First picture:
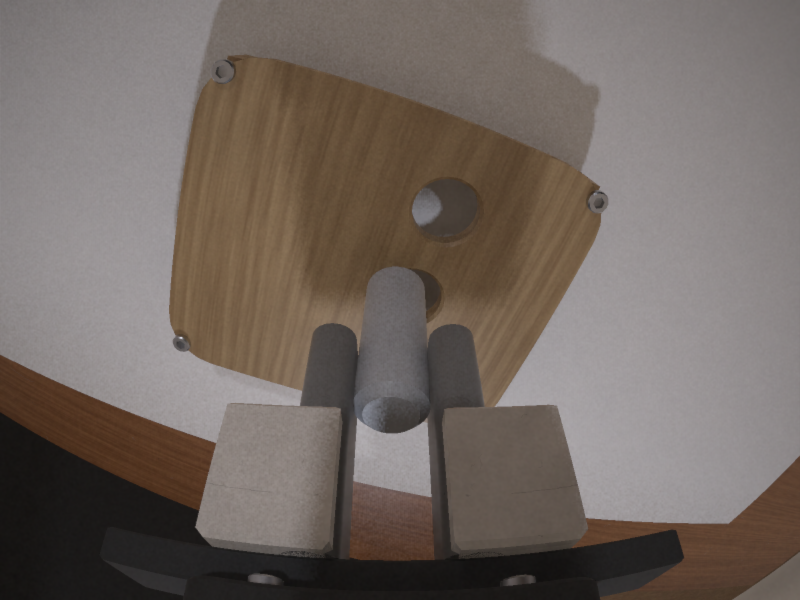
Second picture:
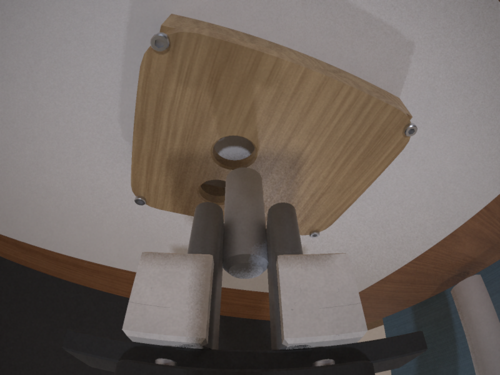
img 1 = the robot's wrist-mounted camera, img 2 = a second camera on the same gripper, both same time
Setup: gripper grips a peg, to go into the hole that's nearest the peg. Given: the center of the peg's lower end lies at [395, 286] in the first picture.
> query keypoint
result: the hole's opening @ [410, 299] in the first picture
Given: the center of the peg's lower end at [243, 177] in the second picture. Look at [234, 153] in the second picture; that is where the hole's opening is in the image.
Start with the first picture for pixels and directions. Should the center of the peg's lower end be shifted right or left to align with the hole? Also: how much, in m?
0.0038 m right
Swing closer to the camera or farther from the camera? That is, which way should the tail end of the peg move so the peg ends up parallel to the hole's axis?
closer
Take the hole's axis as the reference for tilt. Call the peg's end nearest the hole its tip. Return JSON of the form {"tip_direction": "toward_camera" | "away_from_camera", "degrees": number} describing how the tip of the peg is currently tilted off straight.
{"tip_direction": "toward_camera", "degrees": 4.6}
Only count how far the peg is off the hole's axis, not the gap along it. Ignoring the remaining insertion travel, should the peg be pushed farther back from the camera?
Yes.
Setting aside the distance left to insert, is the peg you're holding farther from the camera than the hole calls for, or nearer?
Nearer
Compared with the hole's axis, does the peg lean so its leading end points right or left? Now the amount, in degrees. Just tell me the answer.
1.1° right
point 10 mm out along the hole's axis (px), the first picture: [411, 318]
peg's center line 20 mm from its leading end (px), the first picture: [394, 336]
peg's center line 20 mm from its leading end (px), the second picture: [244, 215]
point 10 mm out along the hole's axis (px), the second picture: [233, 171]
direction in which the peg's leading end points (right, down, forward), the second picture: [-0.03, -0.71, 0.71]
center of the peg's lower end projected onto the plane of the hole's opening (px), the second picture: [243, 166]
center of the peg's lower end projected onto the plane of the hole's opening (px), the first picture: [396, 275]
